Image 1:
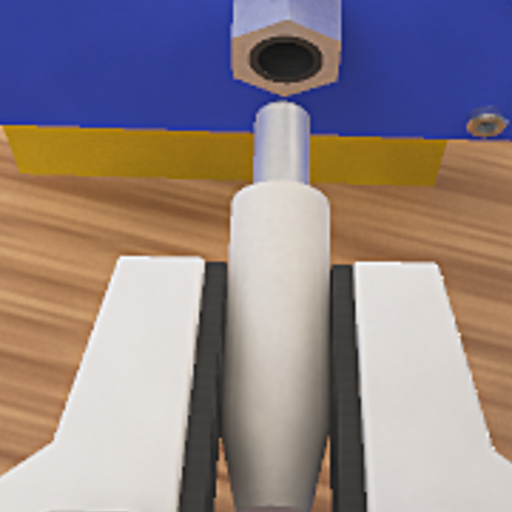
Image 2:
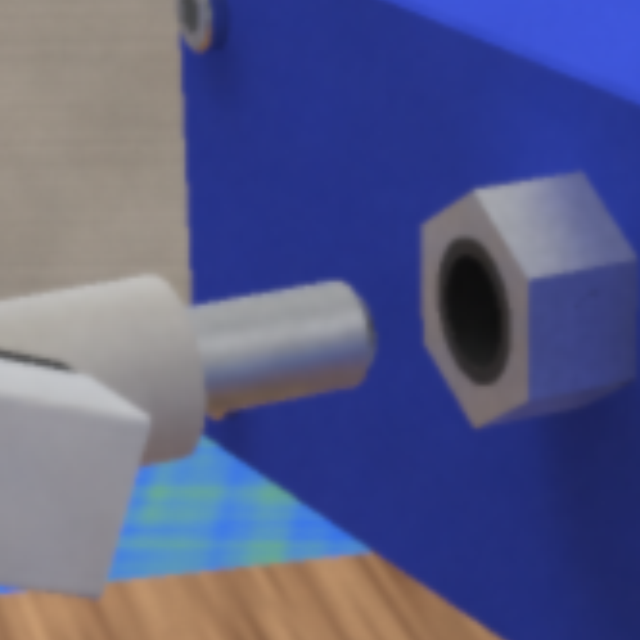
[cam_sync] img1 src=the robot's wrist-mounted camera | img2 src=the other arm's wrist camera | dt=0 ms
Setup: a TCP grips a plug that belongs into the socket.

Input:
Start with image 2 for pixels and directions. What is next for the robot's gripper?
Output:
It's lined up and straight, so guide it straight in.
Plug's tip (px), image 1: (282, 112)
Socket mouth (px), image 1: (285, 60)
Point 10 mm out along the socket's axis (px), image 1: (284, 139)
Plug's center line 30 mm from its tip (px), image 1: (275, 397)
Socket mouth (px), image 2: (474, 311)
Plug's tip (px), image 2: (358, 331)
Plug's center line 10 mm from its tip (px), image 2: (183, 364)
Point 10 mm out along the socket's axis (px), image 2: (304, 343)
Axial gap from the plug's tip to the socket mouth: 6.8 mm
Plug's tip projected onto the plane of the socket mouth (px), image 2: (472, 309)
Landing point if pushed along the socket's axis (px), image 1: (284, 59)
